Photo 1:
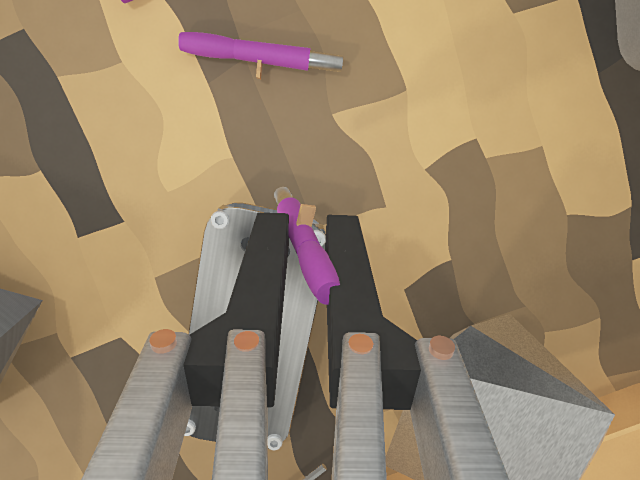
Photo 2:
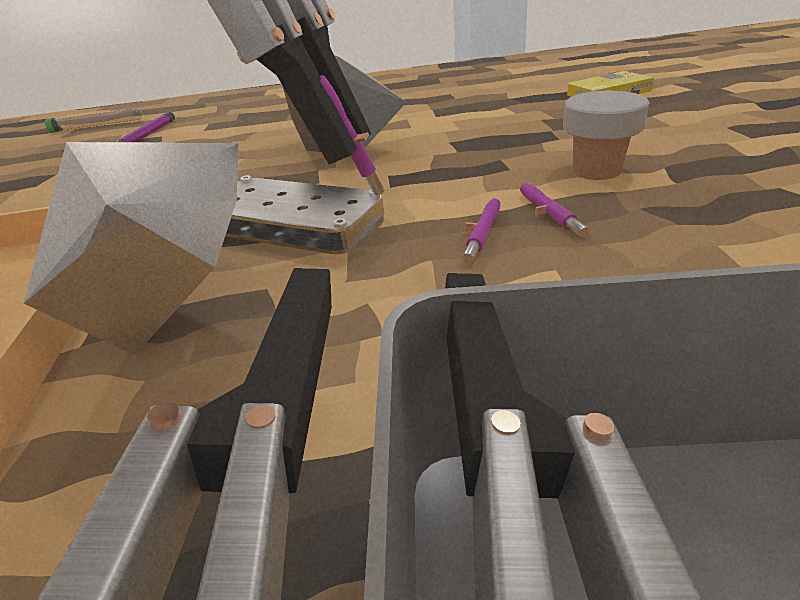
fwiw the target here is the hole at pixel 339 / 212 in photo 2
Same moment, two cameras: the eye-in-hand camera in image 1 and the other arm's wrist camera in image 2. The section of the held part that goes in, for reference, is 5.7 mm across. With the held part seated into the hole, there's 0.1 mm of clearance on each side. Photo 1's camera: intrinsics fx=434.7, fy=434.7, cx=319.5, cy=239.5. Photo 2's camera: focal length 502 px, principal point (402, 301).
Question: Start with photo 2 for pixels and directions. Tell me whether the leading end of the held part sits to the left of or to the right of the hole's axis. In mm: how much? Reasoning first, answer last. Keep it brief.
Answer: Tip at (379, 191), hole at (339, 212)
Gap along the axis ≈ 12.2 mm
Pushed straight in, it lands at (382, 214)
Its miss has a component of 42.0 px to the right
Scale that way ≈ 1.97 px/mm
Offset = 42.0 / 1.97 = 21.3 mm
=> Right, 21.3 mm

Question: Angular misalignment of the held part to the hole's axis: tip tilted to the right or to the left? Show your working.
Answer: Tip at (379, 191)
20 mm back along its center line: (360, 158)
If it were straight, that would be at (374, 151)
The difference has a component of 14.4 px to the left
At about 2.16 px/mm, that's 14.4 / 2.16 = 6.7 mm
Its back end leans asin(6.7 / 20) = 20° that way, so its tip points to the right
=> Right

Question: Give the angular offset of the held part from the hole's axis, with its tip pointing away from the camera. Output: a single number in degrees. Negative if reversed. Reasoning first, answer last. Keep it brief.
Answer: If it were straight, the held part would be seen about 67° from end-on
It's seen about 60° from end-on
Its back end leans 67 - 60 = 7° nearer to the camera, so its tip points further from the camera
=> +7

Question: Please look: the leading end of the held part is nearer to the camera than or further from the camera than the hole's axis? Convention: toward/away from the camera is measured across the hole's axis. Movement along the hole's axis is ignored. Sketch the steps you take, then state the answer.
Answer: Photo 2: tip at (379, 191), hole at (339, 212)
Photo 1: tip at (282, 194), hole at (282, 251)
Let g be the gap along the axis, d the offset away from photo 2's camera, and s the offset to the right in photo 2
s ≈ 21.3 mm
In photo 2 it looks 6.8 mm out along the axis: 0.91 g + 0.42 d - 0.02 s = 6.8
In photo 1 it looks -4.8 mm across the axis (right is positive): -0.81 d - 0.58 s = -4.8
Solving: g = 12.2 mm, d = -9.3 mm
=> Nearer

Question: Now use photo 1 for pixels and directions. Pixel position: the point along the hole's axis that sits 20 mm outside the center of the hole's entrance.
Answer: (278, 266)

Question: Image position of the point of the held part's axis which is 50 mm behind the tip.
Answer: (319, 271)

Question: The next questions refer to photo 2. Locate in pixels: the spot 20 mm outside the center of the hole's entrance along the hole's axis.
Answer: (332, 175)

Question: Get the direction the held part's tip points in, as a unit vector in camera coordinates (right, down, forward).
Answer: [0.40, 0.64, 0.66]

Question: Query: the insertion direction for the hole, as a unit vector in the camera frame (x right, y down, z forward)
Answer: [0.09, 0.81, 0.58]

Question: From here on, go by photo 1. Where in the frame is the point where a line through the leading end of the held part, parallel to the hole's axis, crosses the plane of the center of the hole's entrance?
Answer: (284, 190)

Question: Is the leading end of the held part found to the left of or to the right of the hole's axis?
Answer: Right

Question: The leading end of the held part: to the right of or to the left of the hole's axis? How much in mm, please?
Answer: Right, 1.1 mm
